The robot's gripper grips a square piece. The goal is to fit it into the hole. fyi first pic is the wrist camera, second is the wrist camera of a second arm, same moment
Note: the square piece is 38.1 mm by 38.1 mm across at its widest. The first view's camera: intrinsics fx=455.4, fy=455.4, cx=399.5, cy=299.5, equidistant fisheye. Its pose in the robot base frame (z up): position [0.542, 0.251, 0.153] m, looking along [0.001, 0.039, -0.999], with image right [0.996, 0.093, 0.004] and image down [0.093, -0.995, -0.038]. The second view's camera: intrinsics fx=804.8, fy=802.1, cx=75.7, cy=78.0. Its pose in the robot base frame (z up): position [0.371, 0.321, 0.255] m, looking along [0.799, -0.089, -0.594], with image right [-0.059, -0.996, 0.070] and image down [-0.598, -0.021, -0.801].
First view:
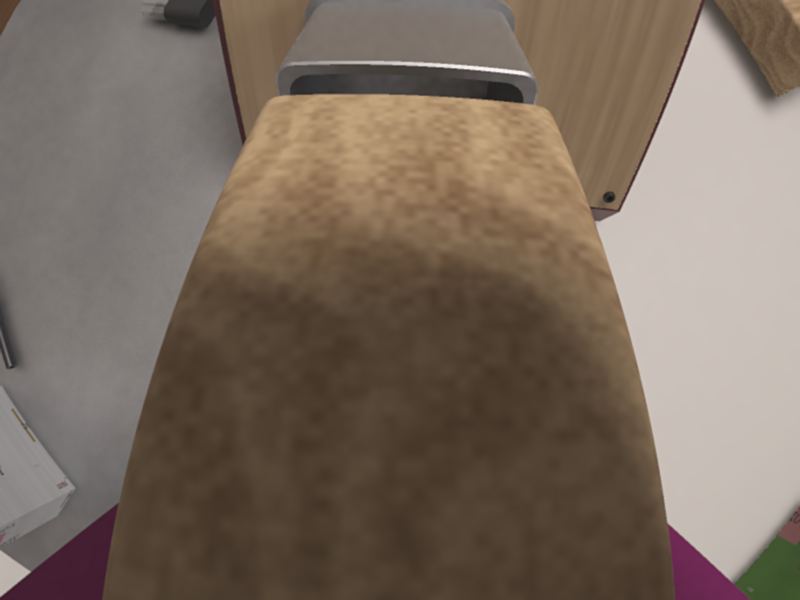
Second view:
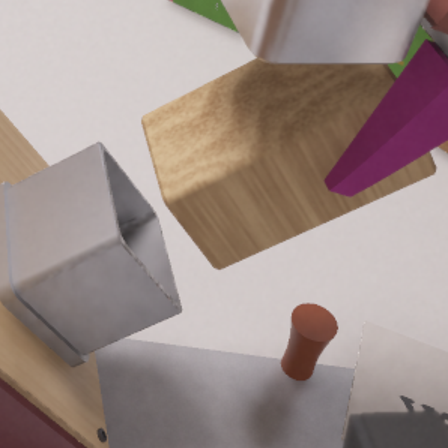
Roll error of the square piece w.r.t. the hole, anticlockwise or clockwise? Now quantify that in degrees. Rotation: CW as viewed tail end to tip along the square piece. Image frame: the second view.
0°
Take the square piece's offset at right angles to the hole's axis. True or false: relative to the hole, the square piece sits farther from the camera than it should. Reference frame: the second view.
False
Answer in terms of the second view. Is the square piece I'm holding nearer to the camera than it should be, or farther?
It's nearer than it should be.
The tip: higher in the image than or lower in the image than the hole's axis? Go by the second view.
Higher
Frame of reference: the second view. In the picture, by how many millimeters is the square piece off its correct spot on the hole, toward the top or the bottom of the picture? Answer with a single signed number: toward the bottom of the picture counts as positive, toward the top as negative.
-3.9 mm
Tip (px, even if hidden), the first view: [404, 203]
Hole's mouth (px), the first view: [403, 169]
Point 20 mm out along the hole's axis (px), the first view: [400, 249]
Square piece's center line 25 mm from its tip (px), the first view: [399, 348]
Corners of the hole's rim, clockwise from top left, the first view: [287, 75], [527, 85], [489, 245], [311, 238]
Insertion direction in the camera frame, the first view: [0.03, -0.81, 0.59]
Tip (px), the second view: [177, 193]
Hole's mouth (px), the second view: [140, 225]
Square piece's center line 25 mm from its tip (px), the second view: [252, 157]
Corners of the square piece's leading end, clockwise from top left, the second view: [139, 118], [188, 185], [215, 270], [163, 202]
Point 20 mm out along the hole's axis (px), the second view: [198, 197]
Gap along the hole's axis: 15.3 mm
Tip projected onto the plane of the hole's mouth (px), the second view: [132, 214]
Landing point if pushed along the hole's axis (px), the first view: [406, 146]
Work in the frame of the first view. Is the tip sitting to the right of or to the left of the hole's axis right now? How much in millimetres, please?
0.4 mm right
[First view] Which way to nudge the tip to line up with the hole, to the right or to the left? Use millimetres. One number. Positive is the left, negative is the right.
0.4
